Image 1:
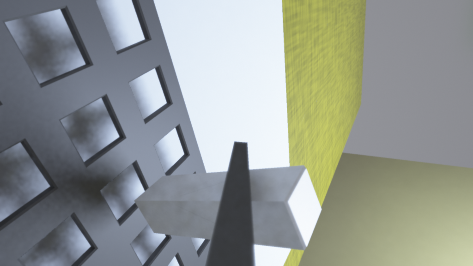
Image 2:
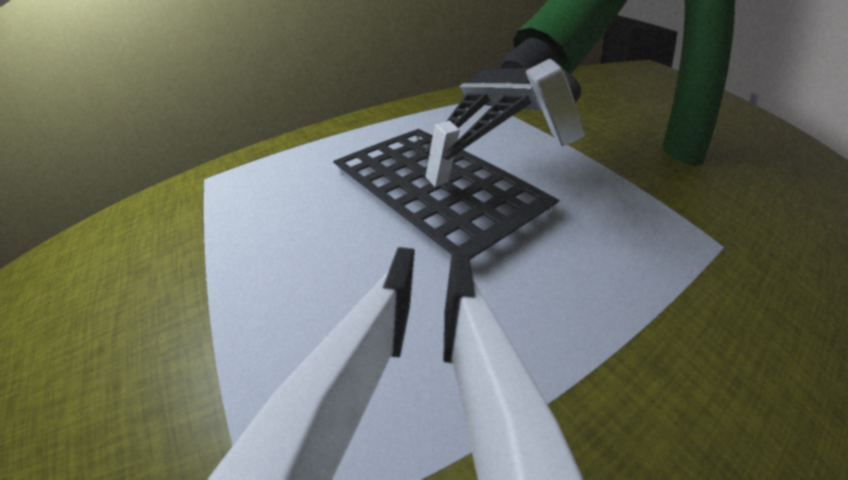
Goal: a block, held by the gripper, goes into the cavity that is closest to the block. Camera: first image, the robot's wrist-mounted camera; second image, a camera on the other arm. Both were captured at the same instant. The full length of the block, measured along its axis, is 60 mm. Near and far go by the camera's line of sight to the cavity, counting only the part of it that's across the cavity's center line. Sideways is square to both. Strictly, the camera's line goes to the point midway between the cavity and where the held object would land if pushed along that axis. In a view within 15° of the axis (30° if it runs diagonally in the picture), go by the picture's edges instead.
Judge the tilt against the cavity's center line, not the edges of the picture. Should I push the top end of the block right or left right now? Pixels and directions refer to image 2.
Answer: Left

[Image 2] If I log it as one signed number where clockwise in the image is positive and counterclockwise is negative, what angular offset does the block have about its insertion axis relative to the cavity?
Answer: 4°

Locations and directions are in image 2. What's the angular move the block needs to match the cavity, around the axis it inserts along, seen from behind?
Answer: 4 degrees counterclockwise

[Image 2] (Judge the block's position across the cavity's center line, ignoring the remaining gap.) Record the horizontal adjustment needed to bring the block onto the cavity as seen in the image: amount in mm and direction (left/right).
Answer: 2.8 mm right

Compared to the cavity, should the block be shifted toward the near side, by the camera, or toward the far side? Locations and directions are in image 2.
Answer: Toward the near side, 1.8 mm.

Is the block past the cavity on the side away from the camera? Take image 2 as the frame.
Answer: Yes

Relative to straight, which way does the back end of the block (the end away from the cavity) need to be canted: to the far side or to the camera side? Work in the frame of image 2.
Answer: Far side
